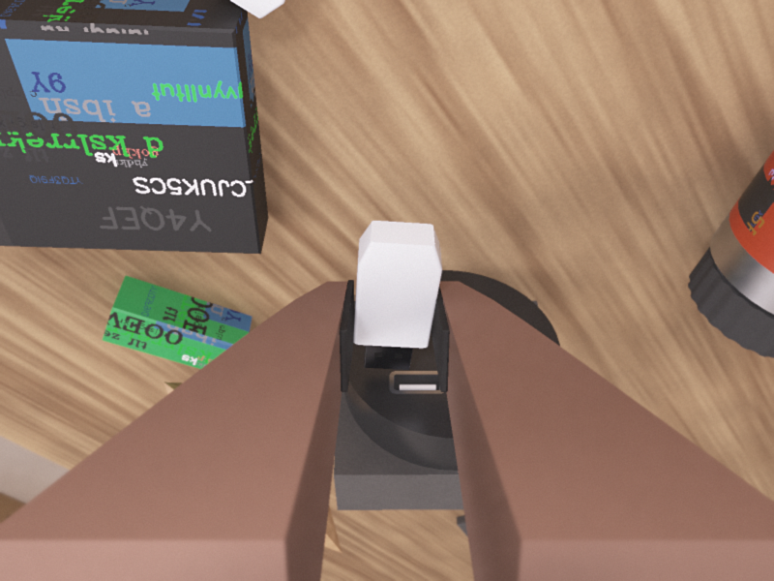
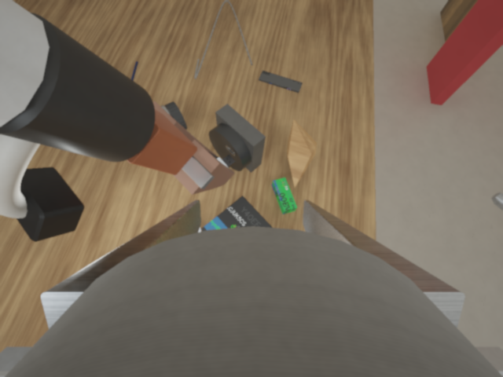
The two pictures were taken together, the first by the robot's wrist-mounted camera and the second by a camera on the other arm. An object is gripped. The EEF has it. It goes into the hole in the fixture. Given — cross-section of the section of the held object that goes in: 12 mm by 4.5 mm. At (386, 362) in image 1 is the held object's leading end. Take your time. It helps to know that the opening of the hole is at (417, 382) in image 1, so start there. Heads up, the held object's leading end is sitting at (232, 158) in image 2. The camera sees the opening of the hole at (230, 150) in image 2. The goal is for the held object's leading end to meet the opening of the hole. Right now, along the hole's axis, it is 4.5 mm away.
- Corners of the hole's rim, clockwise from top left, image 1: (393, 374), (441, 374), (442, 390), (393, 390)
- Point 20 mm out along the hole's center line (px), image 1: (420, 331)
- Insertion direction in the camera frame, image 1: [0.00, 0.71, 0.70]
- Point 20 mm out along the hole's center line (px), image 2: (217, 160)
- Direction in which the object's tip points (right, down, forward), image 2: [0.77, -0.57, 0.29]
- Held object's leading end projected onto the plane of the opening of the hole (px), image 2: (235, 156)
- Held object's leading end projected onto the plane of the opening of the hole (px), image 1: (386, 373)
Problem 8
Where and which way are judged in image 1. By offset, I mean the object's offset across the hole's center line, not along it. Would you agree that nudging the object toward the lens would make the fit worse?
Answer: No
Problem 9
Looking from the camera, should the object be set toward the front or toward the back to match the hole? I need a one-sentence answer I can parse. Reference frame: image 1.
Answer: It should be set toward the front.
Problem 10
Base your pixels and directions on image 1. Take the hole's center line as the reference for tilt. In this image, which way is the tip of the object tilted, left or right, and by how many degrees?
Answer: Left, 5 degrees
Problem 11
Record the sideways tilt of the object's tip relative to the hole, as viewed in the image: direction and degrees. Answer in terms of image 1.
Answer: Left, 5°
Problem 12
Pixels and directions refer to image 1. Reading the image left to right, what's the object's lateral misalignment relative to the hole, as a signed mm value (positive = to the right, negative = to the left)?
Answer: -8.3 mm
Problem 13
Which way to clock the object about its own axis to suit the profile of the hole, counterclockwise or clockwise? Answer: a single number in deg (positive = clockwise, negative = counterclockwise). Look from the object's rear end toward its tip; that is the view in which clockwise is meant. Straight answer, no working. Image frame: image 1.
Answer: 0
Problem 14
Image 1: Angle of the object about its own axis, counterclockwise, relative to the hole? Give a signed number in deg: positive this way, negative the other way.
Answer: 0
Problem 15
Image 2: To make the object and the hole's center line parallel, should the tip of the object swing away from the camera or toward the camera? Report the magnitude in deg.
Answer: Away, 2°
